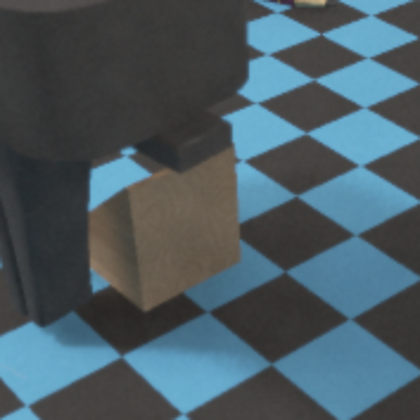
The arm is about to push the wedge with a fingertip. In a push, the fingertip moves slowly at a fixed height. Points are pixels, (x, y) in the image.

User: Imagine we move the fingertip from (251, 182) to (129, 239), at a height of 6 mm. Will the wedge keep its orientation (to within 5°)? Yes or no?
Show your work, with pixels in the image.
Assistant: In the image, it goes mostly left.
The center of mass is at (157, 222). Projected to the push's height, it's at (159, 245).
The push's line passes above the center of mass.
Pushing left, above the center of mass, turns it counterclockwise.
Answer: No
